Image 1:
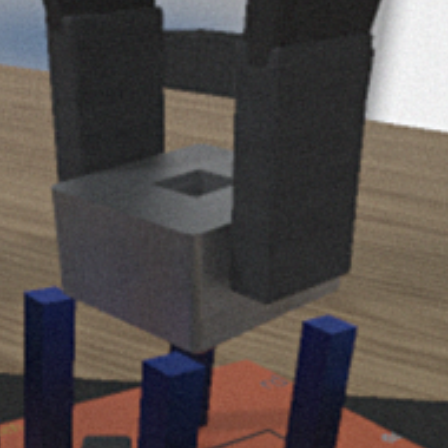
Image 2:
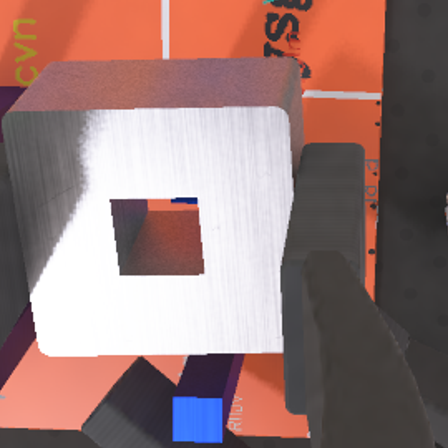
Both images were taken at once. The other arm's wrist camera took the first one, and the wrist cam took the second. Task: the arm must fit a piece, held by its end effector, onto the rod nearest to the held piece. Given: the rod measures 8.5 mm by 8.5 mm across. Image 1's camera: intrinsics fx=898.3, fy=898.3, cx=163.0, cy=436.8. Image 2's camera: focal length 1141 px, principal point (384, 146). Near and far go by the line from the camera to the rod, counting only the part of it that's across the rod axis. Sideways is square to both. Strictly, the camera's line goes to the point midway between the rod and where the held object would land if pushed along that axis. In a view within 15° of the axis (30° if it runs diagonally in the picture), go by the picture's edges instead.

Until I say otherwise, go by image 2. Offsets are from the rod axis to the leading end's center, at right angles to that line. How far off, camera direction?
4.3 mm too close to the camera.
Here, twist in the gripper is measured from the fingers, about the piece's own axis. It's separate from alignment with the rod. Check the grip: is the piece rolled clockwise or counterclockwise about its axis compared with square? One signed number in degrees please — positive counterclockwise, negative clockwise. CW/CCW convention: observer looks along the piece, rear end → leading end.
1
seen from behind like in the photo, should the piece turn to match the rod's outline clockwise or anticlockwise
clockwise
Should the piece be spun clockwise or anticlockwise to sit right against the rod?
clockwise
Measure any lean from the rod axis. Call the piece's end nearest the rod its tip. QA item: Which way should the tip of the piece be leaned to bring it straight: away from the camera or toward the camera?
The tip should be leaned 7° away from the camera.
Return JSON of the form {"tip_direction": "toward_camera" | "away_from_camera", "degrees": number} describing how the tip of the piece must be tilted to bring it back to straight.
{"tip_direction": "away_from_camera", "degrees": 7}
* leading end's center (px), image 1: (199, 290)
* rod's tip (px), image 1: (173, 363)
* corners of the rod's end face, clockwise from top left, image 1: (142, 360), (176, 351), (205, 367), (170, 376)
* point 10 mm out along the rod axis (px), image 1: (177, 313)
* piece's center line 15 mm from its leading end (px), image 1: (197, 210)
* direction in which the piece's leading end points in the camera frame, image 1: [0.04, 0.84, 0.54]
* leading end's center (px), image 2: (183, 175)
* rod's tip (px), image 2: (196, 179)
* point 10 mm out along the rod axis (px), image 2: (186, 198)
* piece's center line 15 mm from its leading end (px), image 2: (164, 220)
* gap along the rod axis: 13.6 mm
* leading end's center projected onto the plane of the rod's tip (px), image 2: (197, 150)
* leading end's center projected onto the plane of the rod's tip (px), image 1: (193, 358)
